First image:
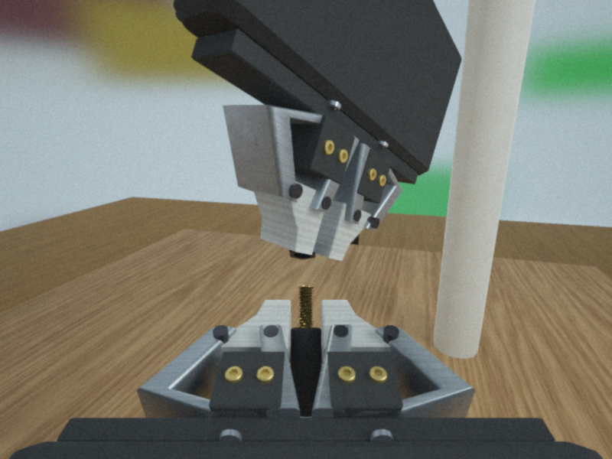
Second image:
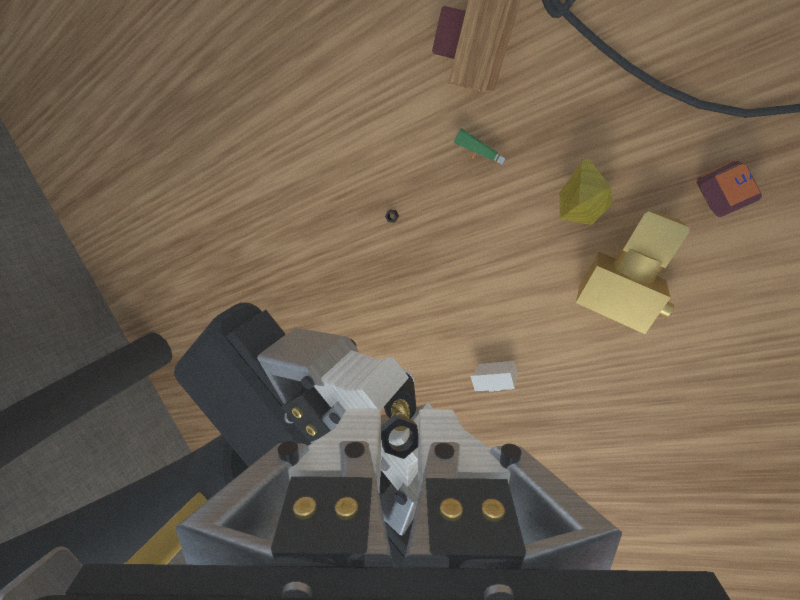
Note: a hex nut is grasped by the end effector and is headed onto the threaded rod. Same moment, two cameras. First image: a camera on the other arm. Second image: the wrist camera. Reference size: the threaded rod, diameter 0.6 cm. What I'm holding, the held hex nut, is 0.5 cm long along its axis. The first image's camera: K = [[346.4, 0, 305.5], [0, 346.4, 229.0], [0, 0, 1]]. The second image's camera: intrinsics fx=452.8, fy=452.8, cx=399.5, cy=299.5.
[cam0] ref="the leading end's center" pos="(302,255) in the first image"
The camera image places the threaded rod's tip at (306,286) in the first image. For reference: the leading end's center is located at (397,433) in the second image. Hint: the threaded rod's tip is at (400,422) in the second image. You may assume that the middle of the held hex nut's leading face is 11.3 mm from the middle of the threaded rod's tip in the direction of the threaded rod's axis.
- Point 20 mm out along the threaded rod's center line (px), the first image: (306,232)
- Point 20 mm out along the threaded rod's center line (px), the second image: (399,450)
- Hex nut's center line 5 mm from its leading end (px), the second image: (401,438)
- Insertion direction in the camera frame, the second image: [0.00, -0.09, 1.00]
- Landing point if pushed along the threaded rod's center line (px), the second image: (398,419)
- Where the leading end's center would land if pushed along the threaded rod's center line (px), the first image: (302,286)
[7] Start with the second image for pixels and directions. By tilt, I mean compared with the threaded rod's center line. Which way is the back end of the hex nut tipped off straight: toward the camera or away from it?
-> The back end is tipped toward the camera.
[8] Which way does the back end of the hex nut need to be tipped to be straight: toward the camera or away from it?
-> The back end needs to be tipped away from the camera.
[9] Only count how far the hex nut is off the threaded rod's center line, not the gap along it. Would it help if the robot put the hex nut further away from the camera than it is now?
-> Yes
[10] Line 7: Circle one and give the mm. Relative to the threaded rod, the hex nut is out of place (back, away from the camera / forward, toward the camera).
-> Forward, toward the camera, 1.1 mm
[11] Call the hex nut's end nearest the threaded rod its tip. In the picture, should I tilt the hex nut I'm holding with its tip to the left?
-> No
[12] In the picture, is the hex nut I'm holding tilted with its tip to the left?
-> Yes
